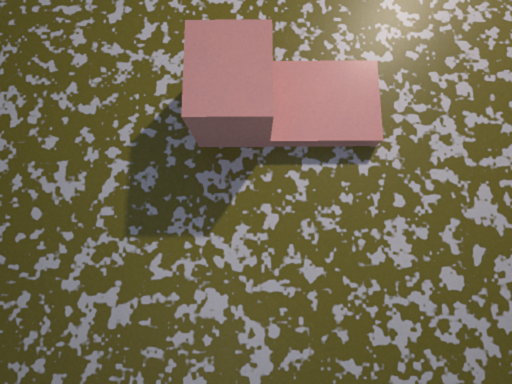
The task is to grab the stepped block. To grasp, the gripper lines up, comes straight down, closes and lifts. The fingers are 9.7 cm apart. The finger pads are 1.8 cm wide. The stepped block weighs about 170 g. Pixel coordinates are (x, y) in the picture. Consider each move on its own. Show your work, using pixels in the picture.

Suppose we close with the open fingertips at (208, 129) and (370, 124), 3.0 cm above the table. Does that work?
Way in: a finger hits the stepped block at (201, 100).
Answer: No

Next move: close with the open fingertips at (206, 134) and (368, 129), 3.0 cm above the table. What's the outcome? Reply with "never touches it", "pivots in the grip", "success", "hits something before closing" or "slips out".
Way in: a finger hits the stepped block at (199, 105).
Answer: hits something before closing

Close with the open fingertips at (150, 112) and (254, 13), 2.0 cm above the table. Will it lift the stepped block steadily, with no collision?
Way in: clear.
The fingers overlap it by 3.1 cm from their tips.
They meet a corner or a slope.
That's too steep for friction to hold.
Answer: No
